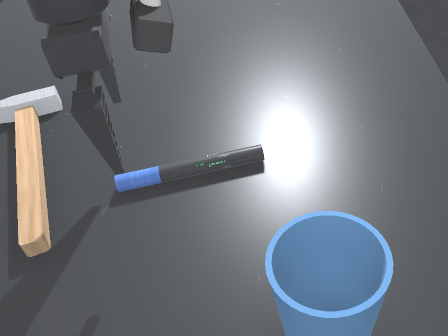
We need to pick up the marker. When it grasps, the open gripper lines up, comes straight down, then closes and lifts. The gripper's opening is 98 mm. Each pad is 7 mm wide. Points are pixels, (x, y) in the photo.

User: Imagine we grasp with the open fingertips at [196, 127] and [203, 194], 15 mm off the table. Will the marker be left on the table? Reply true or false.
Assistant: true
